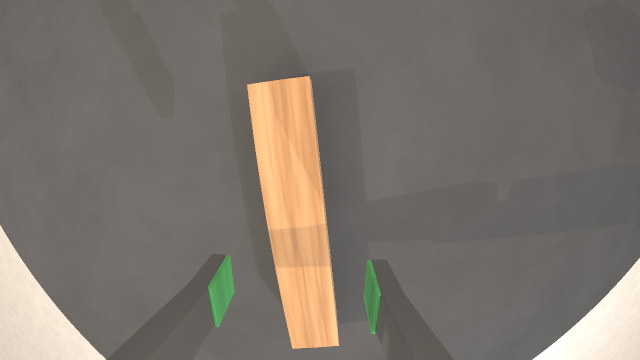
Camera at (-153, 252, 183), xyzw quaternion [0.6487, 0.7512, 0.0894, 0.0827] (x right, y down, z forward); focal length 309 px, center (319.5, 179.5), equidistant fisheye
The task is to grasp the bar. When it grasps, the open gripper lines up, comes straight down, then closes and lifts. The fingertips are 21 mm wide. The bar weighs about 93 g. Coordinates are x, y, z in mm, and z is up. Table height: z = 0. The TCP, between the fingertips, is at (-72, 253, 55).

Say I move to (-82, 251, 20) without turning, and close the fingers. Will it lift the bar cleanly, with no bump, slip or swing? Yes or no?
Yes

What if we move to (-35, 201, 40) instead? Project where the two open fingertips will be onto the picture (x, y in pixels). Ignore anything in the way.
(160, 294) and (260, 306)

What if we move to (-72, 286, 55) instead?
(299, 284) and (428, 283)
